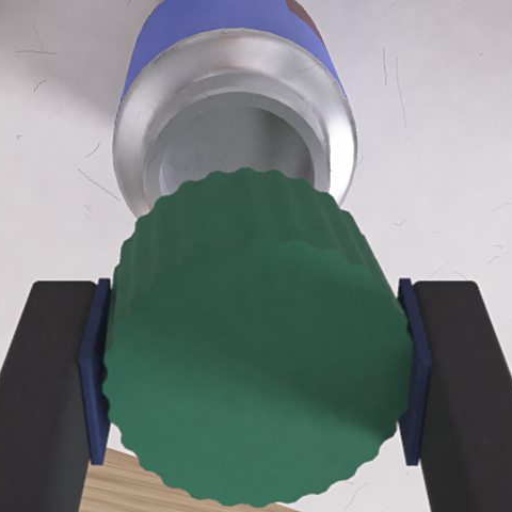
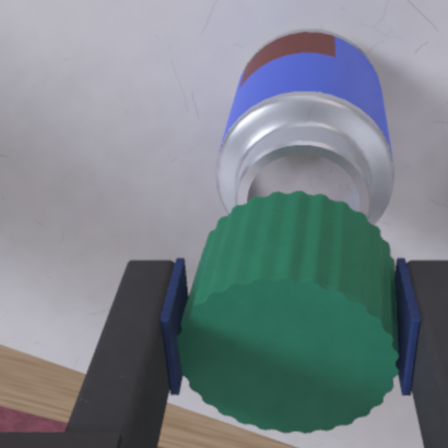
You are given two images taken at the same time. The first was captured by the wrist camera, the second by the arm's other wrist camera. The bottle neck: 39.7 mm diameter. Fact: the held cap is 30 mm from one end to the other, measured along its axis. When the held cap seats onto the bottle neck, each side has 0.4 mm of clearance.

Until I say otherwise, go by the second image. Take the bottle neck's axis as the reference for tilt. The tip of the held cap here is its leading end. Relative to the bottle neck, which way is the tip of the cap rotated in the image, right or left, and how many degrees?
Right, 2.5 degrees
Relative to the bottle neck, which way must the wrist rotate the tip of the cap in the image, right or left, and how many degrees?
Left, 2.5 degrees
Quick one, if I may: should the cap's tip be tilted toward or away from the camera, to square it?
Away
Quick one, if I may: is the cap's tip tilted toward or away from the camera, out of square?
Toward
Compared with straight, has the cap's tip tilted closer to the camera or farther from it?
Closer to the camera.
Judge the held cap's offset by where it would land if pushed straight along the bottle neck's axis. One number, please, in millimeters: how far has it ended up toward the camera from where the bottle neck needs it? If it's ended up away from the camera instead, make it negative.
+4.7 mm
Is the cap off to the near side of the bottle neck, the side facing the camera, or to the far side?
near
